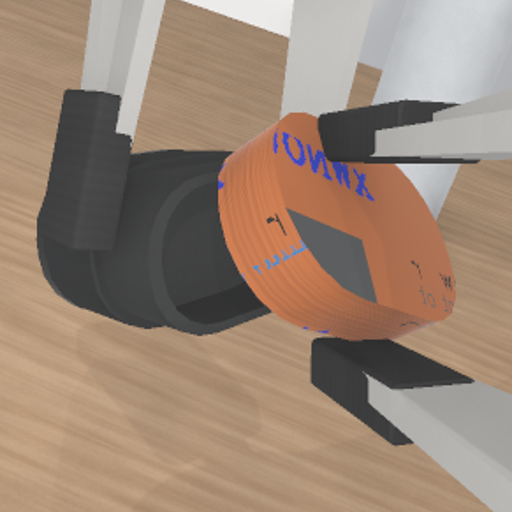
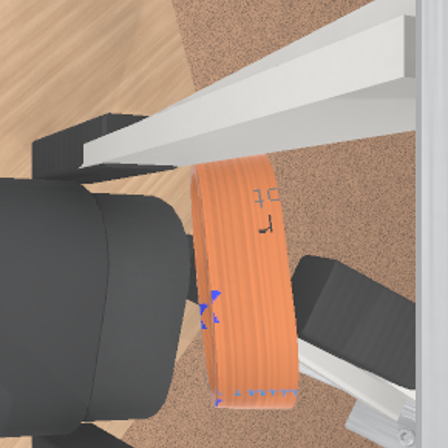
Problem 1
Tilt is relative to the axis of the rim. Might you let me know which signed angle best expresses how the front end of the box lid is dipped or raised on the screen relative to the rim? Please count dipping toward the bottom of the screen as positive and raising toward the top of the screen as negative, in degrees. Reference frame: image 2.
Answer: +2.9°

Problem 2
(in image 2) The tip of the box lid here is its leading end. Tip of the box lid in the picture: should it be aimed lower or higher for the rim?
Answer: higher

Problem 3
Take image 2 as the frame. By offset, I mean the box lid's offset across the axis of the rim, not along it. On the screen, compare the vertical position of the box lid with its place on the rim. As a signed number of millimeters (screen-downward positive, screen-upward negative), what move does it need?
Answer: +5 mm

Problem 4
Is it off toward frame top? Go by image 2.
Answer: Yes

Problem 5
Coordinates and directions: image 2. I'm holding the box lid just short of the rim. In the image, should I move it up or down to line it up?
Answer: down

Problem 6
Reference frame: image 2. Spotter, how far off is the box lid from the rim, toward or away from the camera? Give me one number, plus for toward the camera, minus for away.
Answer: +2 mm

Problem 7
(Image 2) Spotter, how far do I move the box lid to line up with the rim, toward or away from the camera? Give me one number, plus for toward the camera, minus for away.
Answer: -2 mm

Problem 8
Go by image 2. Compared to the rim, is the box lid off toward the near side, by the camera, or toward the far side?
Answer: Toward the near side, 2 mm.

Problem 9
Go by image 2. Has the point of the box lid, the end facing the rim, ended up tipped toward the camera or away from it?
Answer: Away from it

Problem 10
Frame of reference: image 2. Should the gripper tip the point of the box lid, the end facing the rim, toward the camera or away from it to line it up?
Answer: Toward the camera
